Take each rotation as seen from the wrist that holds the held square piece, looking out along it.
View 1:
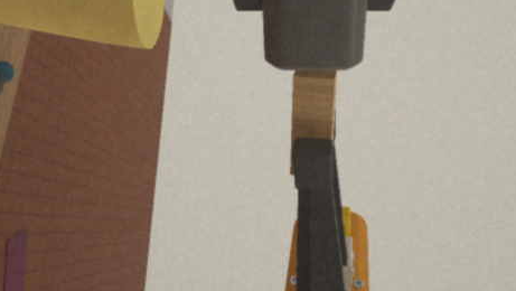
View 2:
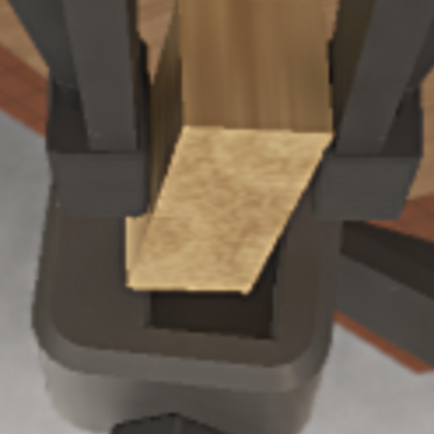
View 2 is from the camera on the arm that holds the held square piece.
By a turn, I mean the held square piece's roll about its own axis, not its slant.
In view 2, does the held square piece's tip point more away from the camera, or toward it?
away
